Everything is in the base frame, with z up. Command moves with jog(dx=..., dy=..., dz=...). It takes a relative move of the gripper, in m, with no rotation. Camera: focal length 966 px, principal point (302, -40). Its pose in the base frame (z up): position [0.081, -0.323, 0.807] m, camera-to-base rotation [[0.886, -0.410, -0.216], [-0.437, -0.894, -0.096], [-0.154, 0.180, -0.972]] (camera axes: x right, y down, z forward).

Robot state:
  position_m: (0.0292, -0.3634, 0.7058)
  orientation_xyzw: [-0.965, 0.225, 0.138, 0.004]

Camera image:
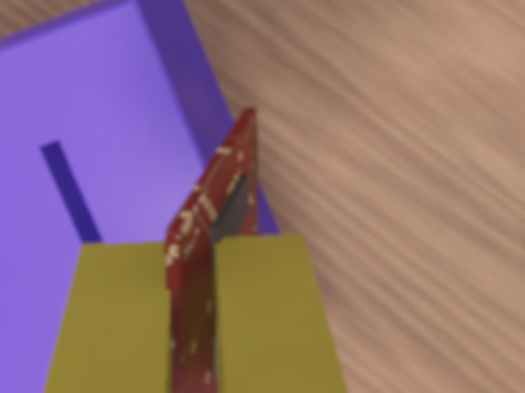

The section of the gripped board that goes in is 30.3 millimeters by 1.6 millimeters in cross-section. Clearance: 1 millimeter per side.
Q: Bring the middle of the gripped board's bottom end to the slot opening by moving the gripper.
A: jog(dx=-0.0263, dy=0.0038, dz=-0.0029)
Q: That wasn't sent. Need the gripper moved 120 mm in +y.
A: jog(dx=0.0000, dy=0.1200, dz=0.0000)
